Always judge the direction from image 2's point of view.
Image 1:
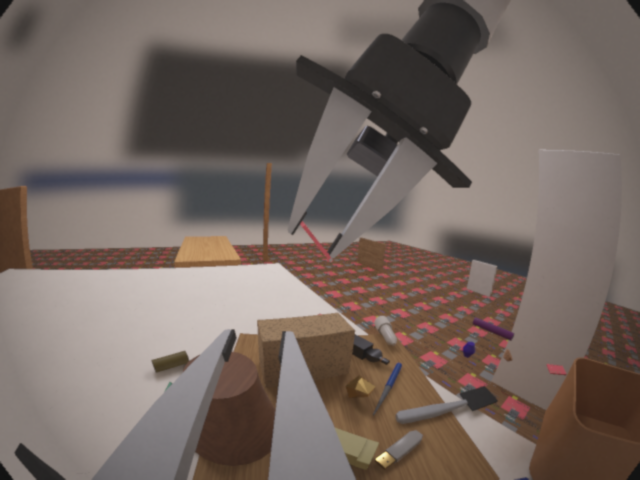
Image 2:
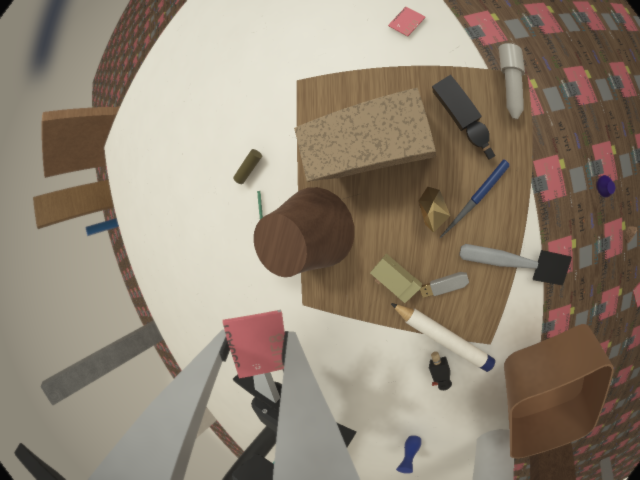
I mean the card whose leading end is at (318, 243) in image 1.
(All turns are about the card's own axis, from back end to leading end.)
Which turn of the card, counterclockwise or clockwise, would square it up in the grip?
clockwise

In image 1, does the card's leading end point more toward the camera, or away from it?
toward
